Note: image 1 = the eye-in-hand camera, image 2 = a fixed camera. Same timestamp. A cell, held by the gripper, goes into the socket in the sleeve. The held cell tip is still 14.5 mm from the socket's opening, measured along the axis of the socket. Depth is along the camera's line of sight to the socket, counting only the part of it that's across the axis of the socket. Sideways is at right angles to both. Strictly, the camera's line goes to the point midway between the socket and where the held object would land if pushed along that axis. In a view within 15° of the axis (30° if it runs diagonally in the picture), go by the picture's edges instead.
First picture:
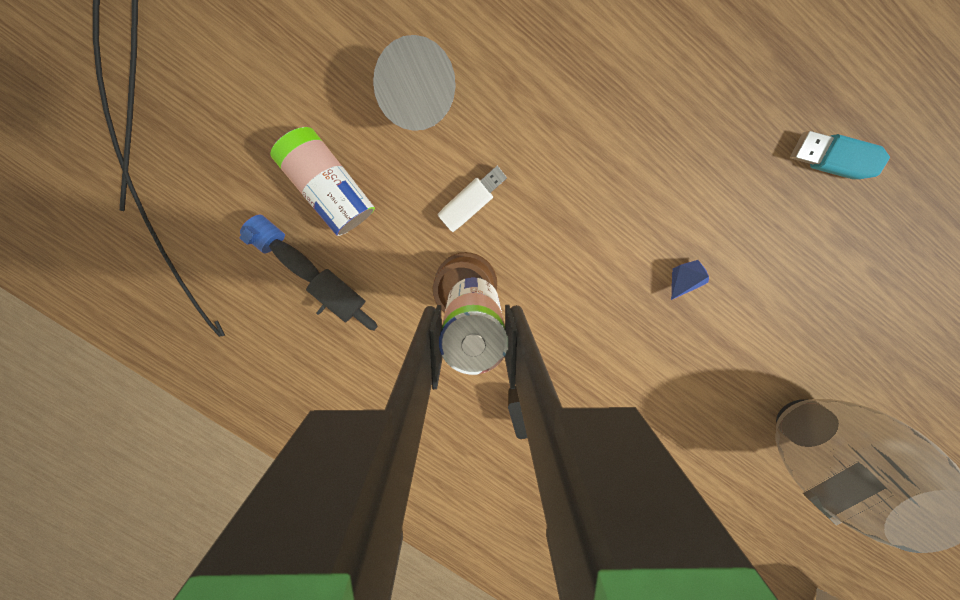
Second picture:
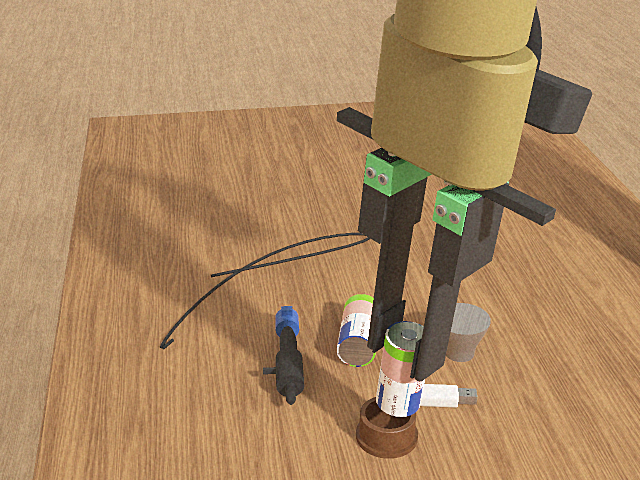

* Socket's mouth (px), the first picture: (462, 291)
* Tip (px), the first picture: (473, 302)
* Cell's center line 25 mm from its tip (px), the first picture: (473, 319)
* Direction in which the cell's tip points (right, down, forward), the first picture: [-0.01, -0.31, 0.95]
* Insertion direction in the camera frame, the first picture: [0.10, -0.30, 0.95]
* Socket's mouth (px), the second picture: (388, 413)
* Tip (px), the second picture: (397, 401)
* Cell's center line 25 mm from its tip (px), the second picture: (403, 369)
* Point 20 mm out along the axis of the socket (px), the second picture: (389, 386)
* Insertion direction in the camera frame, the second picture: [0.00, 0.86, 0.51]
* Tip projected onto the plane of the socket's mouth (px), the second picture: (396, 420)
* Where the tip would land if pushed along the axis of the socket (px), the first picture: (476, 293)

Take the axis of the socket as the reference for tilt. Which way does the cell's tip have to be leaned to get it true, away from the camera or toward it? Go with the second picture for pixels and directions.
Toward

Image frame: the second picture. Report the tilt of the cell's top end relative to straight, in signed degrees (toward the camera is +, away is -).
+4°

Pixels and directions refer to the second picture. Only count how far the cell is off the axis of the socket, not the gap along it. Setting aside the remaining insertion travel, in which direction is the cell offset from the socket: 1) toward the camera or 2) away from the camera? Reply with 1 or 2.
1

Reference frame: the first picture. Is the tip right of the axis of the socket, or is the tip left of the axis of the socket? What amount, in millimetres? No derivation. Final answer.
7.5 mm right

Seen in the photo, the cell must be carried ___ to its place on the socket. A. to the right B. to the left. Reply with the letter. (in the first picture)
B
